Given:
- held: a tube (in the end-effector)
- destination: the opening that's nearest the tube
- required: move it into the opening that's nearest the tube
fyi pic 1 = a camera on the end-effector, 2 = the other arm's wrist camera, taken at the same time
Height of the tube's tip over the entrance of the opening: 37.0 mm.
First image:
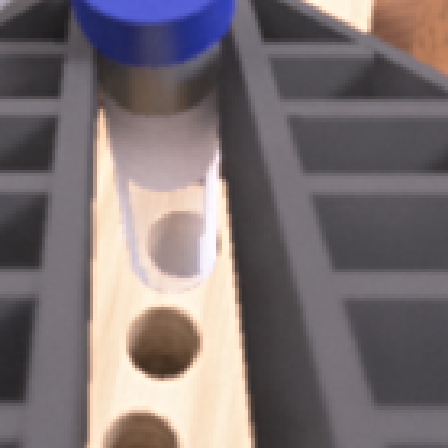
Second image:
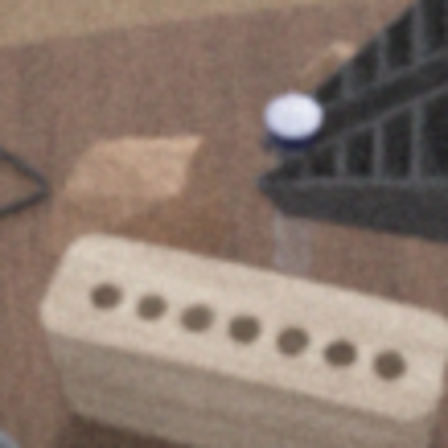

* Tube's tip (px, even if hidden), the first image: (171, 253)
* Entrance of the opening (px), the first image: (162, 341)
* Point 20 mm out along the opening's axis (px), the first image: (163, 295)
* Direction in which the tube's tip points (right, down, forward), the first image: [0.08, 0.51, 0.86]
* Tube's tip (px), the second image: (295, 262)
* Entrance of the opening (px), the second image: (292, 340)
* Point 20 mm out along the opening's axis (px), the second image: (292, 301)
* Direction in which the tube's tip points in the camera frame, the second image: [0.01, 0.43, 0.90]
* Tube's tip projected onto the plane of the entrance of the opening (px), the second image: (295, 339)
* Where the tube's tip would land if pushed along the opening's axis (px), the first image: (167, 348)
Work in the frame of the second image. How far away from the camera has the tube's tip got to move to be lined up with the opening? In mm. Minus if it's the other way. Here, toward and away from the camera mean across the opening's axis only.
-1
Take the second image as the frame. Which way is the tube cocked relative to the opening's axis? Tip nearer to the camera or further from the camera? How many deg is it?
Further, 2°
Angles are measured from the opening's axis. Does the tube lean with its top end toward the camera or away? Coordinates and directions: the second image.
toward
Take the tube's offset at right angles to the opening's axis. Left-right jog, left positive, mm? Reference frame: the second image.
1 mm
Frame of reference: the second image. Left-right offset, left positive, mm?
-1 mm
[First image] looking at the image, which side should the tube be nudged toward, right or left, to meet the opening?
left
